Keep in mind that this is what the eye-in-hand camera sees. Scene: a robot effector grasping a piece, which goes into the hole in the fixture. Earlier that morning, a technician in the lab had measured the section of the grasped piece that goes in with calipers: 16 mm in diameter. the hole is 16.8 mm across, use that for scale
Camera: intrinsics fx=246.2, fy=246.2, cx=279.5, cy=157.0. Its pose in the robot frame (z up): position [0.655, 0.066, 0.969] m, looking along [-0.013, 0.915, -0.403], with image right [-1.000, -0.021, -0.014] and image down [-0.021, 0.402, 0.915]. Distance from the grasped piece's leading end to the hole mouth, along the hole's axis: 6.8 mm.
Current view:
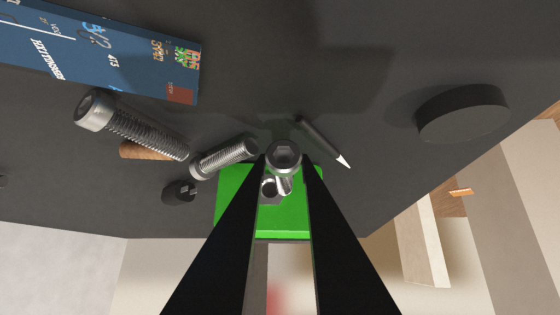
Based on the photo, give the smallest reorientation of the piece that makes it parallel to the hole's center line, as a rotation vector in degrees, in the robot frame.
[0, 0, -2]

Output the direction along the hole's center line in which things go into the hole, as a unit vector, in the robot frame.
[0.00, 1.00, 0.00]

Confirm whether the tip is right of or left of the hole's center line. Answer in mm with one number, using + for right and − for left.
13.1

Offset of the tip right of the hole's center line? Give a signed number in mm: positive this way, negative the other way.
13.1

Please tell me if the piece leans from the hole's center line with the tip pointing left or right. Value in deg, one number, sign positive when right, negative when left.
2

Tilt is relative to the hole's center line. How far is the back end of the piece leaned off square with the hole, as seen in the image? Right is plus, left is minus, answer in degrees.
-2°

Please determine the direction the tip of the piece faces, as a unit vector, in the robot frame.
[-0.04, 1.00, 0.00]

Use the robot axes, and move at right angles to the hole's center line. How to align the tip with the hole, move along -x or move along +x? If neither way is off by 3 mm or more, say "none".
+x
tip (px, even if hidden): (284, 187)
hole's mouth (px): (270, 189)
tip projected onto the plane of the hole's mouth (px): (283, 189)
